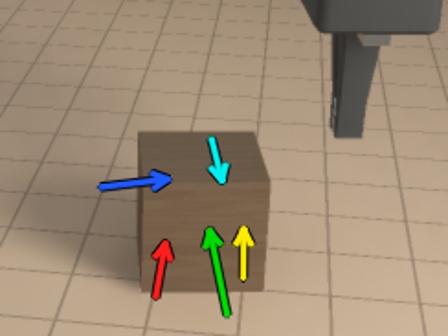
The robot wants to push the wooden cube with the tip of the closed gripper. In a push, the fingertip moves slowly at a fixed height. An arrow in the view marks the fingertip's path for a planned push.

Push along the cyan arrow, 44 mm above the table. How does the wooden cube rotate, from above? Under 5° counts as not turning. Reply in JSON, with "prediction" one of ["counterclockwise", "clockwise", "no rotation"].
{"prediction": "clockwise"}
